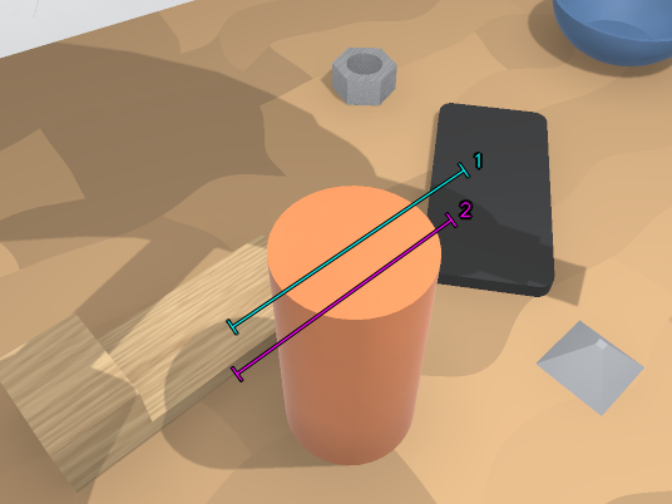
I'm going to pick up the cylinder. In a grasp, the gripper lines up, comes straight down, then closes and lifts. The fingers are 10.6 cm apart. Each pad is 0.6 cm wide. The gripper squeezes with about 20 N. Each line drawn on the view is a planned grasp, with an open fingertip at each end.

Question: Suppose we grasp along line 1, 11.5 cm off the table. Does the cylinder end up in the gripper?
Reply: No
